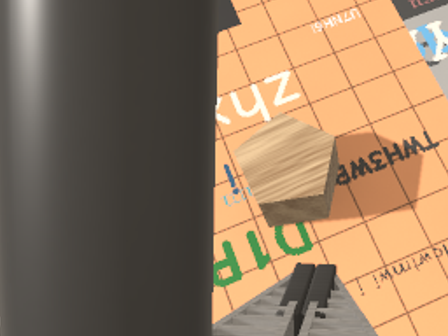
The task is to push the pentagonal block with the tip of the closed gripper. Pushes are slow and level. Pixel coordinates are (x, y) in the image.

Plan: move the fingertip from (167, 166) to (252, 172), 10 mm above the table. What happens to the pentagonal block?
It slides along with almost no turn.
